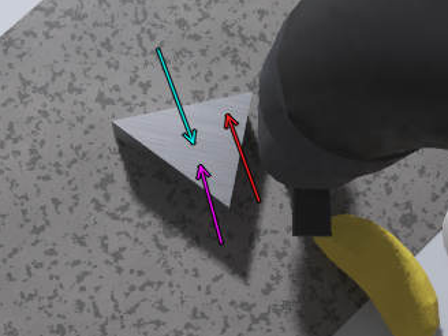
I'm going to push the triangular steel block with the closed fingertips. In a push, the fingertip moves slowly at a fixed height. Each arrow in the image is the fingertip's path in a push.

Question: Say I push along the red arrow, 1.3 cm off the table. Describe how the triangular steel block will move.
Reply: It slides, and turns counterclockwise by about 20° (seen from above).
